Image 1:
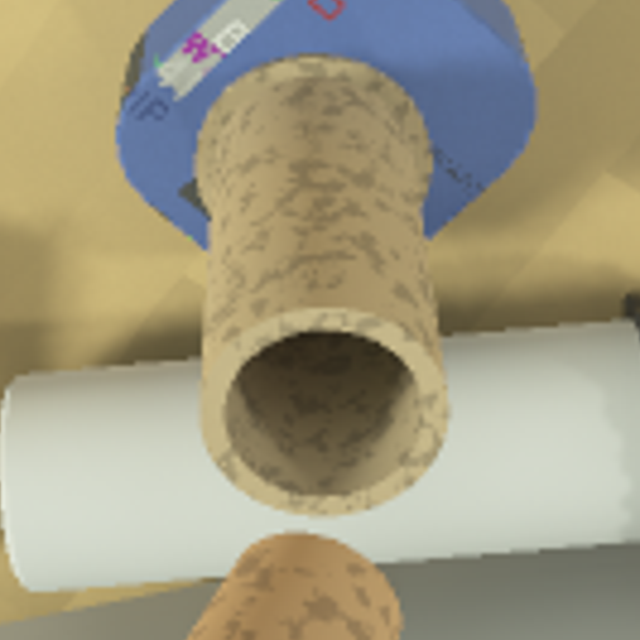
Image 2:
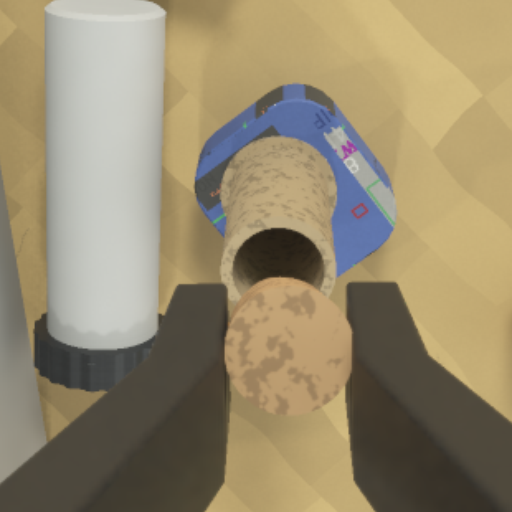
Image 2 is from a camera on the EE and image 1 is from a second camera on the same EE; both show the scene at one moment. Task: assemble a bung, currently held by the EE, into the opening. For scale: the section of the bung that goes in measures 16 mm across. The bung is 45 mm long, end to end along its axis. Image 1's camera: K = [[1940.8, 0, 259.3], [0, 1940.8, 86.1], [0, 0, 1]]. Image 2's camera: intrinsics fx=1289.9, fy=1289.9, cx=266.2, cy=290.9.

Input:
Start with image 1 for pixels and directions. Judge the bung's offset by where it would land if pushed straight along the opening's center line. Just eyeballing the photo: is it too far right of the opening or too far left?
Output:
It's too far left.
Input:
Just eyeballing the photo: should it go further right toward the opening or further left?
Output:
It should go further right.
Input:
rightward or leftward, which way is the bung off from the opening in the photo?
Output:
leftward
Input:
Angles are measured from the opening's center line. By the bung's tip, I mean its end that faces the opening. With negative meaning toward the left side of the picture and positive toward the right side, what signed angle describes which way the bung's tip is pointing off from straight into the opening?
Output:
+18°
